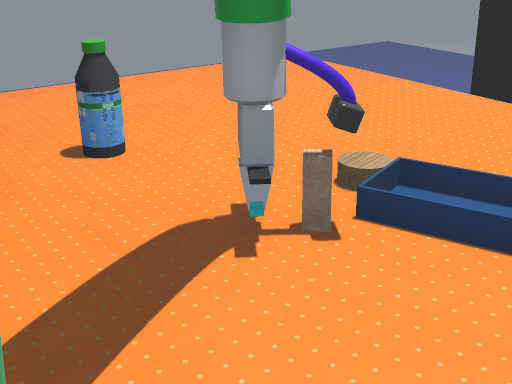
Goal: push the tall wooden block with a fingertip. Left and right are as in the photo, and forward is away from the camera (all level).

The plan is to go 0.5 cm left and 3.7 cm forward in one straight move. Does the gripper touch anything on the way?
No.
